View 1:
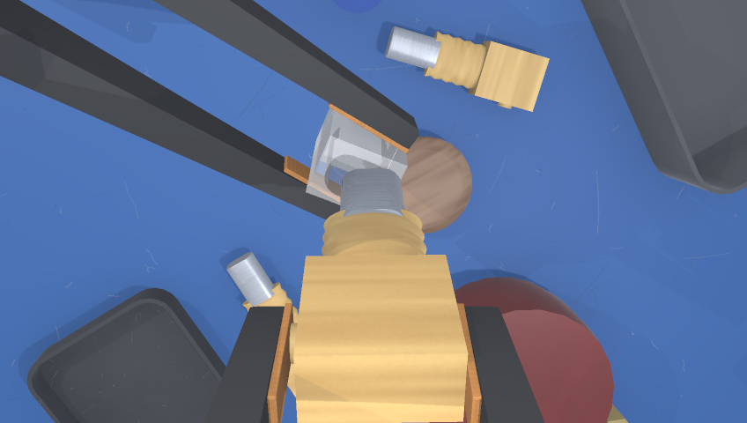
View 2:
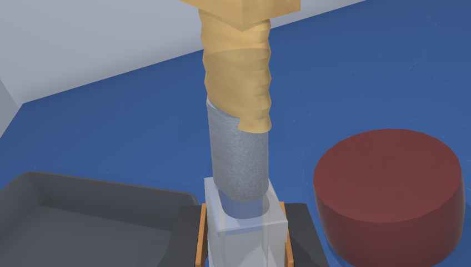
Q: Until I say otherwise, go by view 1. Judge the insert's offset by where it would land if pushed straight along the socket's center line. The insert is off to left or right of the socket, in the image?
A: Right

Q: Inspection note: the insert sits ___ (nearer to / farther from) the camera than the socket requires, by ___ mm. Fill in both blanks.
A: Farther from, 1.9 mm

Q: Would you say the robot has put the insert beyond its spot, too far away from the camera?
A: Yes

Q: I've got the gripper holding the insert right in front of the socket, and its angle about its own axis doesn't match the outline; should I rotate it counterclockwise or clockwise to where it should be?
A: Rotate it 23.1° clockwise.

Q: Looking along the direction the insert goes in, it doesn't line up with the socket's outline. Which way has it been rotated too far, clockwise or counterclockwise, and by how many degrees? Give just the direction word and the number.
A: counterclockwise 23.1

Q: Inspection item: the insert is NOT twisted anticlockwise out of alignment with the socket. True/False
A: False

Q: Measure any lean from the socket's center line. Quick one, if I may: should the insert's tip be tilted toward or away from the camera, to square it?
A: Toward
